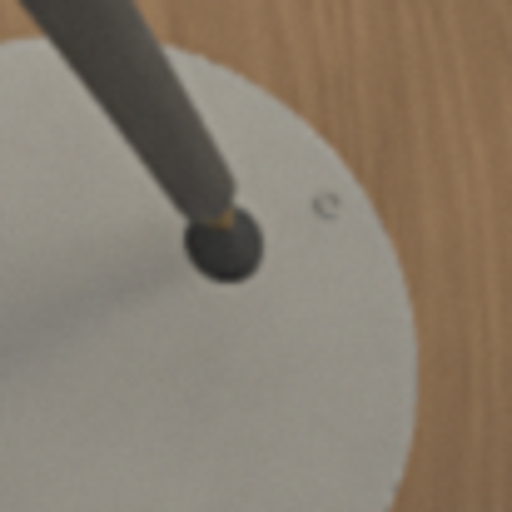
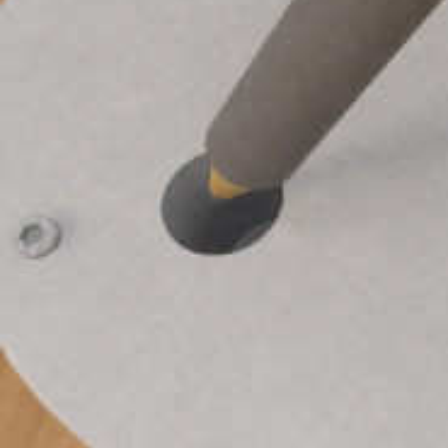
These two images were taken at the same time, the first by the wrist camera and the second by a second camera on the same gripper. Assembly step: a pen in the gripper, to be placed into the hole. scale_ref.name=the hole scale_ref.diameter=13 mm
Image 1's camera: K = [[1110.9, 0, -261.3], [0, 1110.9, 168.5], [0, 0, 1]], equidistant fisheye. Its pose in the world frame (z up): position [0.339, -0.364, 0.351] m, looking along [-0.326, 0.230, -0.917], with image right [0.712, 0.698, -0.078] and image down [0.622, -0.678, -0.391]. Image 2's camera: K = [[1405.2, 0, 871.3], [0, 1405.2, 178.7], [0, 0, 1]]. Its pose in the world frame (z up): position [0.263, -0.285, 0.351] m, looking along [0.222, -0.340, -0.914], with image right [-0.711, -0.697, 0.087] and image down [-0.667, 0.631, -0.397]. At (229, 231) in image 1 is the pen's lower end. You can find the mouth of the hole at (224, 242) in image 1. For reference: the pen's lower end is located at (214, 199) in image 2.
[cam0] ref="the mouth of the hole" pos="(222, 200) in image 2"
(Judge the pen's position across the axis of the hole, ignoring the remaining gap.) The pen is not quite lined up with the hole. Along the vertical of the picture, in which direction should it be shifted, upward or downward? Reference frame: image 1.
Downward
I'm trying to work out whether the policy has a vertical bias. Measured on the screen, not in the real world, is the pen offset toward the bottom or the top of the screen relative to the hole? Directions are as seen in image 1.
Top
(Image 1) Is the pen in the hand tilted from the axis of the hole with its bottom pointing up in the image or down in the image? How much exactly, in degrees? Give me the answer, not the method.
Down, 1°
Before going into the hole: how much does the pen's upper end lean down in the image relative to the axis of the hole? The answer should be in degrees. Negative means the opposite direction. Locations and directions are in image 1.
-1
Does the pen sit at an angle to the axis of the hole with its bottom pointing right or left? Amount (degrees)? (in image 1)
Right, 30°
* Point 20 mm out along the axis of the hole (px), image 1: (272, 191)
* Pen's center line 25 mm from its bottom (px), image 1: (191, 171)
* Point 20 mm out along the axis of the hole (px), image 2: (154, 122)
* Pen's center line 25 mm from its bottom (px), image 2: (271, 123)
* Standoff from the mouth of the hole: 2 mm
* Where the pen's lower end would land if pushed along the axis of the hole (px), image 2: (221, 208)
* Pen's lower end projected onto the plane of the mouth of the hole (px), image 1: (223, 236)
